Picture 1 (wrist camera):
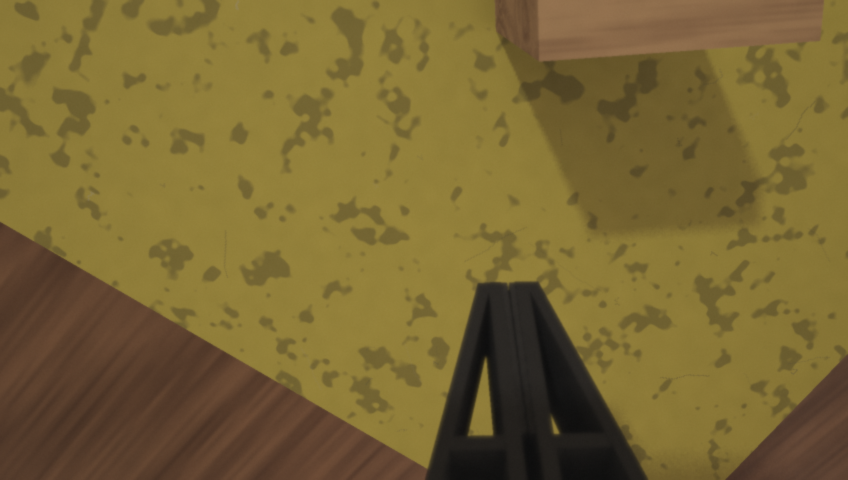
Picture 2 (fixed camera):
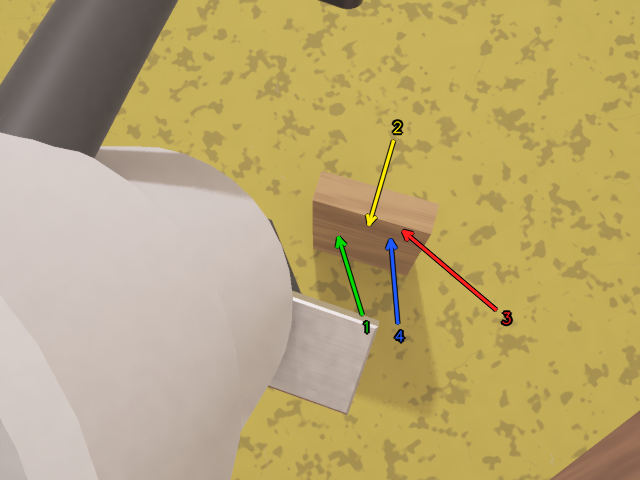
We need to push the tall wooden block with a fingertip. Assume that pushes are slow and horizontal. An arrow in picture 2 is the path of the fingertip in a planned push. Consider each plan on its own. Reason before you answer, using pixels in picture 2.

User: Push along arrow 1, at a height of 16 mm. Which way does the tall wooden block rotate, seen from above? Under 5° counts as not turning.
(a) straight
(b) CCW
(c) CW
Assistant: Center of mass: [368, 229]
Path: [362, 314] to [338, 238]
Looking along the push, its line passes 12 mm left of the center of mass.
Pushing on the left turns it clockwise.
Answer: c

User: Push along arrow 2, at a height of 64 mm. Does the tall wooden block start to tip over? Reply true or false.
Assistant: Center of mass: [368, 229]
Path: [393, 141] to [369, 224]
The push is 64 mm up, and the edge of the base is 7 mm past the center of mass.
Tipping takes table friction over about 0.1, and most tables have more.
Answer: true
